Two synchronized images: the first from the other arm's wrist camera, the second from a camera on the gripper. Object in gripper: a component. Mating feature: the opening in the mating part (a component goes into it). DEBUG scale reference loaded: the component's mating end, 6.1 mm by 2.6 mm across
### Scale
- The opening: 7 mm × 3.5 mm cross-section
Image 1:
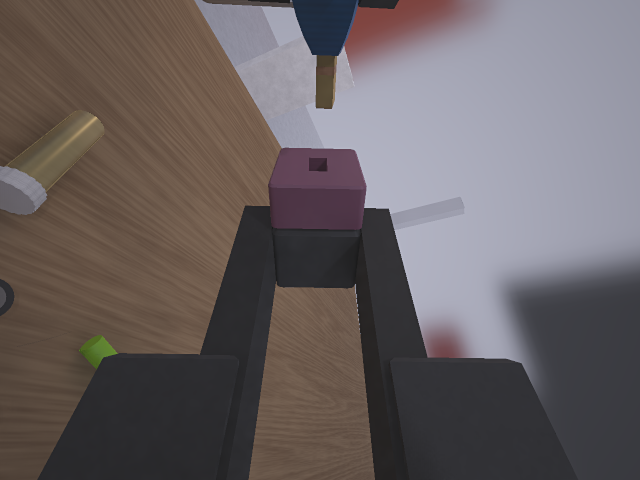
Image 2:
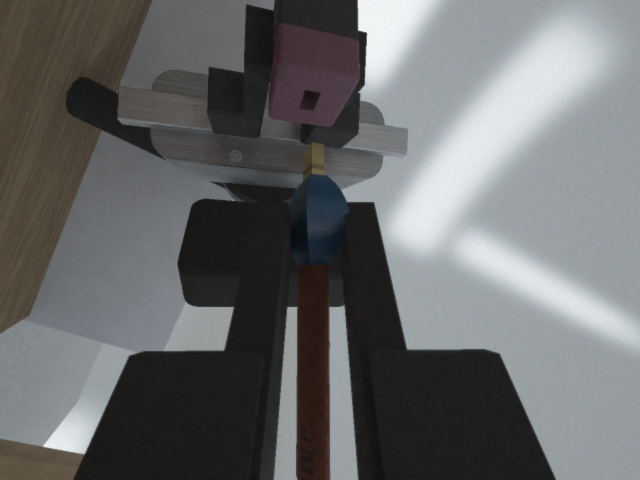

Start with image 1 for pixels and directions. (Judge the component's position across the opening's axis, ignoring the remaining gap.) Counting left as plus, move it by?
1.1 mm
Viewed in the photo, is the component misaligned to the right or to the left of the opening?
Right
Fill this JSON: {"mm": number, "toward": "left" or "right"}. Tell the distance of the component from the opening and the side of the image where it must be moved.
{"mm": 1.1, "toward": "left"}
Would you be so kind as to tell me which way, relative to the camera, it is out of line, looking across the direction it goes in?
Toward the camera
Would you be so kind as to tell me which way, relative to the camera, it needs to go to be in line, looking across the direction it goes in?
Away from the camera
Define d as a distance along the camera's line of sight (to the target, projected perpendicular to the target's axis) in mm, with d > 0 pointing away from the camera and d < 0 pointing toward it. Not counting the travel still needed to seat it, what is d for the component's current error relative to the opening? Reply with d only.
-0.9
